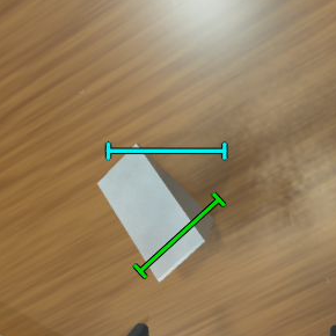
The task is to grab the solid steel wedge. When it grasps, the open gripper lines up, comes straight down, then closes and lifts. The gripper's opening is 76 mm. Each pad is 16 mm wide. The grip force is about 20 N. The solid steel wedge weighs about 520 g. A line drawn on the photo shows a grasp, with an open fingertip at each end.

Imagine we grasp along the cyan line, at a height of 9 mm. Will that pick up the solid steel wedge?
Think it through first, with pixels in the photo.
Open fingertips: (108, 150) and (224, 150)
Way in: clear.
The fingers overlap it by 3 mm from their tips.
They meet a corner or a slope.
That's too steep for friction to hold.
Answer: No
